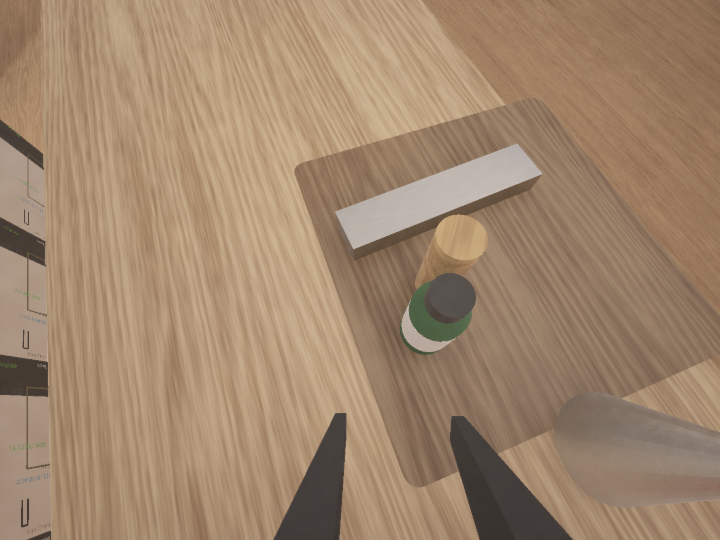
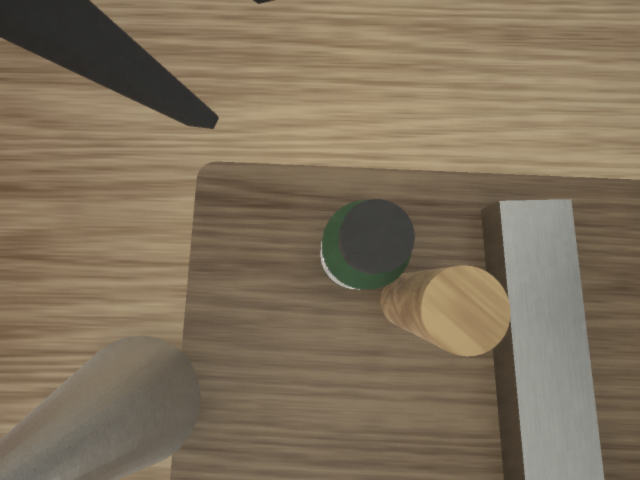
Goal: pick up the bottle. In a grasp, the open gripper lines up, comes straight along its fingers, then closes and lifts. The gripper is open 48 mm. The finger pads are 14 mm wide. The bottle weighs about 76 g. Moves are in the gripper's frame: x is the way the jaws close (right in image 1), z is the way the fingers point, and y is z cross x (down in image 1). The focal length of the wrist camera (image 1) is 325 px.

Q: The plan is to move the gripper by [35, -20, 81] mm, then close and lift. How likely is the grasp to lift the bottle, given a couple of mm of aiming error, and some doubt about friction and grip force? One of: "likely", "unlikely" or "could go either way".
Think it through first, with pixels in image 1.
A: Open fingertips: [404, 322] and [473, 324]
Their height above the table: 55 mm
Way in: clear.
The fingers overlap it by 21 mm from their tips.
Width at the pads: 40 mm
Once gripped, the pads press on it about 10° from head-on.
Weight: about 76 g
Center of mass: [433, 317]
The pads can hold that.
Answer: likely

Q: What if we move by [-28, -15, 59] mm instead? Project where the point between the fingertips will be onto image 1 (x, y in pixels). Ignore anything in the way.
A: [345, 339]

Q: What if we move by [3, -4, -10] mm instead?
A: [407, 434]

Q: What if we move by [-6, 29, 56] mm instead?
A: [378, 406]

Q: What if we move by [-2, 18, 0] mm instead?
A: [393, 459]
